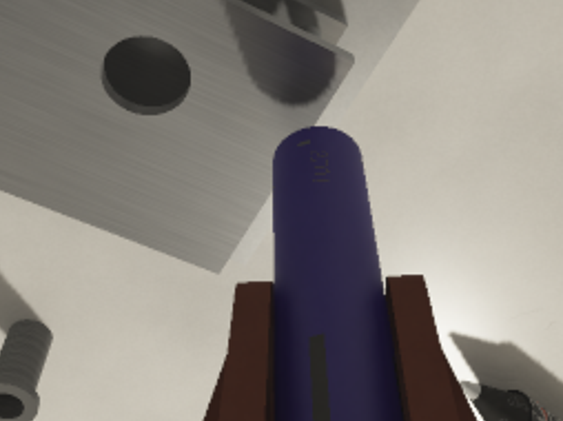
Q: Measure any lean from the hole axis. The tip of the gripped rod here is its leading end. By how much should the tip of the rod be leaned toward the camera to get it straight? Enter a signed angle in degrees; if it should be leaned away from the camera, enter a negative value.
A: -4°
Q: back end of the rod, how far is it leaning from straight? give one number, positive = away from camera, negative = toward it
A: +4°
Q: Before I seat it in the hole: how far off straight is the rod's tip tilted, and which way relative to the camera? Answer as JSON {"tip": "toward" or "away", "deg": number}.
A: {"tip": "toward", "deg": 4}
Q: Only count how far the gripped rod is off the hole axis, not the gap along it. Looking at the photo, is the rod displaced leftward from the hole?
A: No
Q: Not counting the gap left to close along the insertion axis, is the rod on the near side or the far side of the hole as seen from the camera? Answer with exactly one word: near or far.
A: far
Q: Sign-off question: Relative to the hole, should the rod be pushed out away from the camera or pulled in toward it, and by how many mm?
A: In toward the camera, 8 mm
